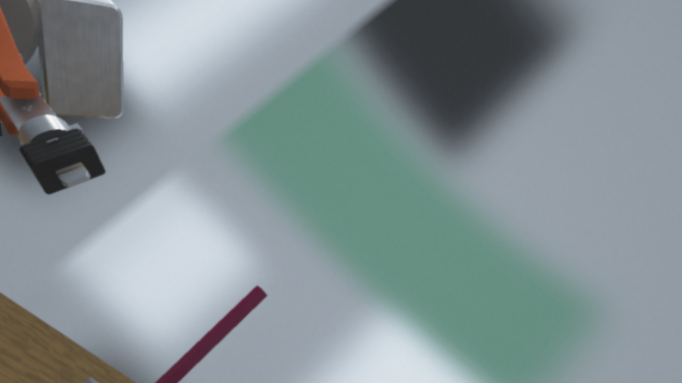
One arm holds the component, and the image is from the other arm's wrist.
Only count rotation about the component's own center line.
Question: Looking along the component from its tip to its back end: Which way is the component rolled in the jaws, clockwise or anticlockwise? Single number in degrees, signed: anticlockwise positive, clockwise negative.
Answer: 20

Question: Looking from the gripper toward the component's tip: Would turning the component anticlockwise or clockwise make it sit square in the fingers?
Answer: Anticlockwise

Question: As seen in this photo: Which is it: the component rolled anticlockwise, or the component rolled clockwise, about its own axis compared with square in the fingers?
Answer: Anticlockwise
